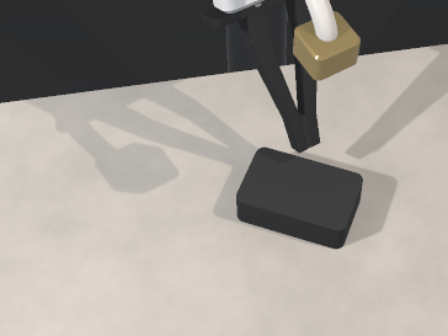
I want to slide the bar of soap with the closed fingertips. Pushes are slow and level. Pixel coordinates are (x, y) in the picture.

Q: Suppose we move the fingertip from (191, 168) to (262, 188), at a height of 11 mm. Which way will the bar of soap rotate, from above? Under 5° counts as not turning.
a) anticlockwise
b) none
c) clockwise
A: b
